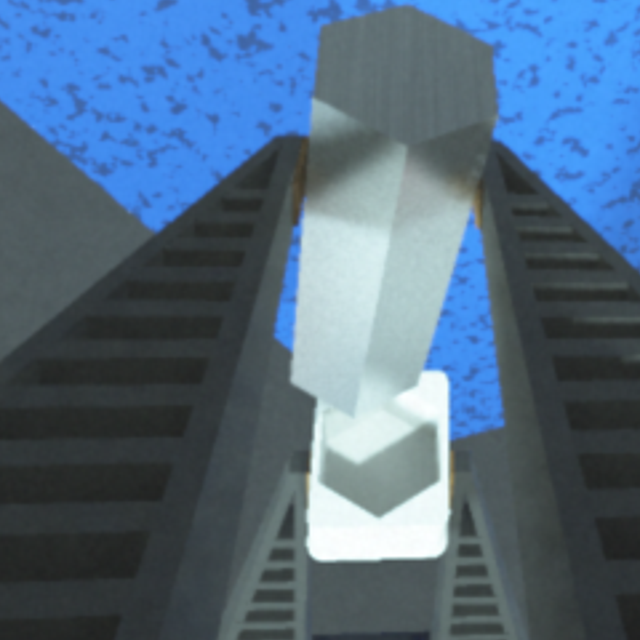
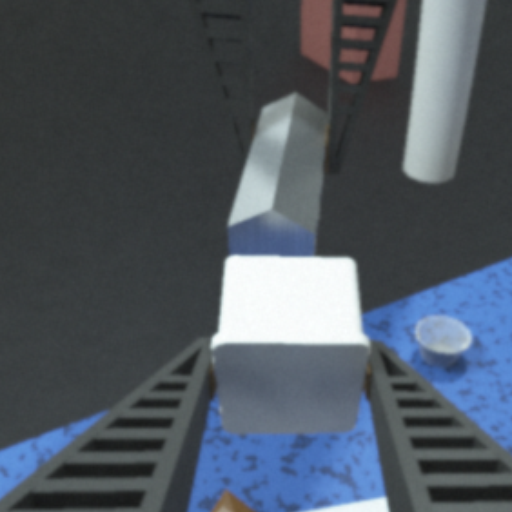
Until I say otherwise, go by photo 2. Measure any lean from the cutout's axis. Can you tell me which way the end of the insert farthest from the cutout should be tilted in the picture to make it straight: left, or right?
Left
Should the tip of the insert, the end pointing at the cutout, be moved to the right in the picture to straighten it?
Yes
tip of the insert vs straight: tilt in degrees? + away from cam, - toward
-6°
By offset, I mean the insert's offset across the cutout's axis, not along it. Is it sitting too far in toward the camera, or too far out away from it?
Too far out away from it
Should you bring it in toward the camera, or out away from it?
In toward the camera
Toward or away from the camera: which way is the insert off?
Away from the camera
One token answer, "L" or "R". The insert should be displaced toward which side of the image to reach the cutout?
R
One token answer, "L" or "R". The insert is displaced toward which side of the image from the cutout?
L
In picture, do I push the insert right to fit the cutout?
Yes
